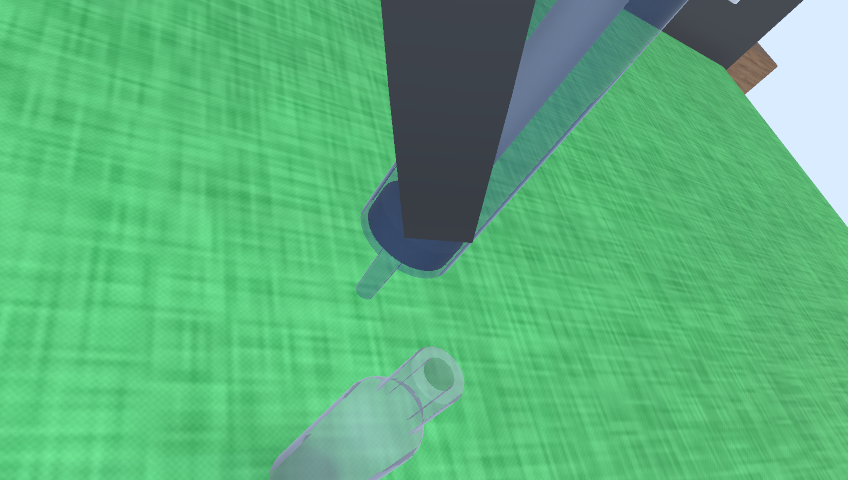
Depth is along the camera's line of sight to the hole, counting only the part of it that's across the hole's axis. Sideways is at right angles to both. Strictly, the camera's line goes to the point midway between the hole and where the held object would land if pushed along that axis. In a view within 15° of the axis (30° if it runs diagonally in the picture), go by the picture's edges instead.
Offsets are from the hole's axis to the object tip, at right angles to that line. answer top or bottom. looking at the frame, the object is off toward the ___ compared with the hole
top

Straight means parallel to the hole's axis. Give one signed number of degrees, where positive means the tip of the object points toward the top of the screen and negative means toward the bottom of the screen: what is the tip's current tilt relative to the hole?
-3

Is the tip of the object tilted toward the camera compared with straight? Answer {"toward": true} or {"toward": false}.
{"toward": true}
